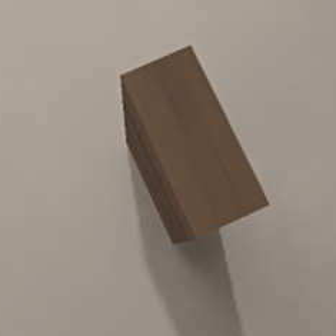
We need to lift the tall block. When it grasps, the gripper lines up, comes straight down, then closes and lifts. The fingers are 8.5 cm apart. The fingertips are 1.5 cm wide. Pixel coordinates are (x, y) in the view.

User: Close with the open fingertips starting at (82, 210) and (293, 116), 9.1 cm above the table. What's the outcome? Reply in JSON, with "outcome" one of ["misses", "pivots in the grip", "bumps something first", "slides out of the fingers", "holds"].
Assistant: {"outcome": "holds"}
